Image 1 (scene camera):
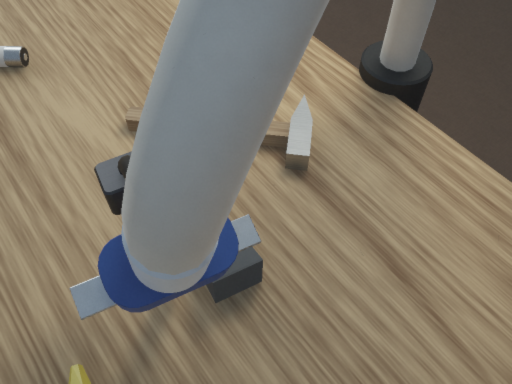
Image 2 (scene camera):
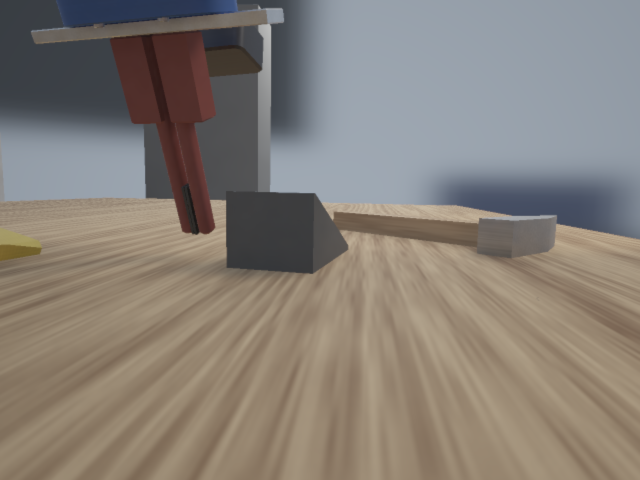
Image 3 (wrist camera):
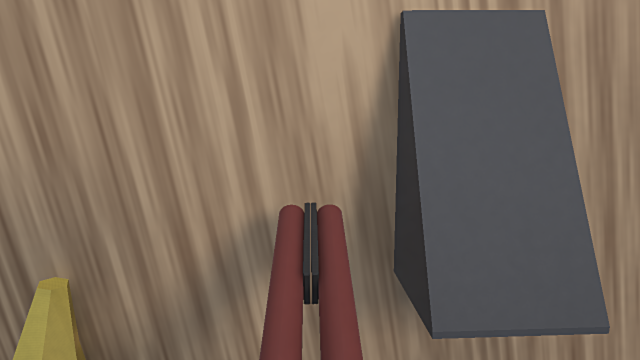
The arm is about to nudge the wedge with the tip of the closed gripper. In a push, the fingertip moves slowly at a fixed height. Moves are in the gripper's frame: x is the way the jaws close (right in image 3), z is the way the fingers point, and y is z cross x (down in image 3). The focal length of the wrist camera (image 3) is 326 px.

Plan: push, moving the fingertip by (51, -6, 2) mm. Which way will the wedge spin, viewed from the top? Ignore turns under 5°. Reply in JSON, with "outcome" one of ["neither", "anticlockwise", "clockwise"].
{"outcome": "neither"}

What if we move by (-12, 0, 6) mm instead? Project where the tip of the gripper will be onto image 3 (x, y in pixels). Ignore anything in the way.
(273, 205)

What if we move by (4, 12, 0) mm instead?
(323, 245)

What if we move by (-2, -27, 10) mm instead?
(302, 124)

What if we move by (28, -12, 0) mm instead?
(402, 184)
